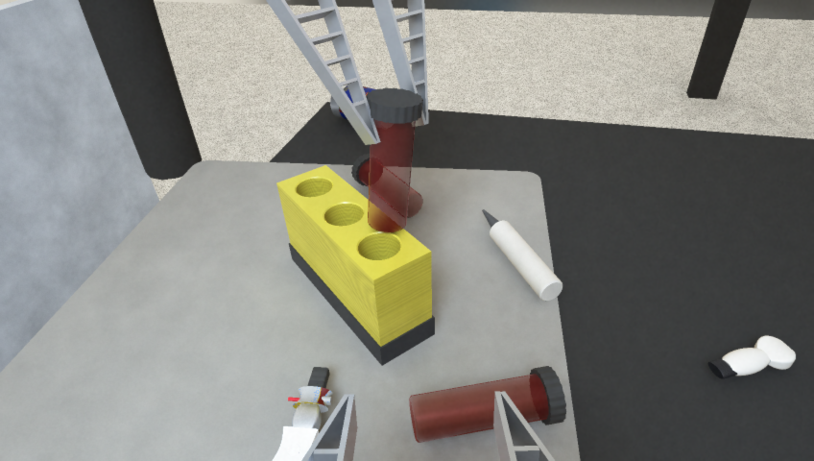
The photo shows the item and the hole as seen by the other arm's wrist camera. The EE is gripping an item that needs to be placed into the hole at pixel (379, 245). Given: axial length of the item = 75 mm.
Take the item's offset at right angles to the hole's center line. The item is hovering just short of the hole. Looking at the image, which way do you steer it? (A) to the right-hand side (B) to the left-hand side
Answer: B
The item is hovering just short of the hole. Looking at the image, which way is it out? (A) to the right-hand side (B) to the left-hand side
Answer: A
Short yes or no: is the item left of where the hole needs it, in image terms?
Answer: No
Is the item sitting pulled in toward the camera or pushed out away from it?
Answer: Pushed out away from the camera, 17.7 mm.
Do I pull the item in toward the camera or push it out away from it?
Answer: Pull it in toward the camera, 17.7 mm.
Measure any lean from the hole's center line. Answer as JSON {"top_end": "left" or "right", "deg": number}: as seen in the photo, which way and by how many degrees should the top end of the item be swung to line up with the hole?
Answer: {"top_end": "left", "deg": 7}
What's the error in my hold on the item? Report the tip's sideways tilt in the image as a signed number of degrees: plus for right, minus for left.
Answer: -7°
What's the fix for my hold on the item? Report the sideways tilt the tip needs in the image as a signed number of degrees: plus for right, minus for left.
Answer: 7°
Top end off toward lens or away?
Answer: away
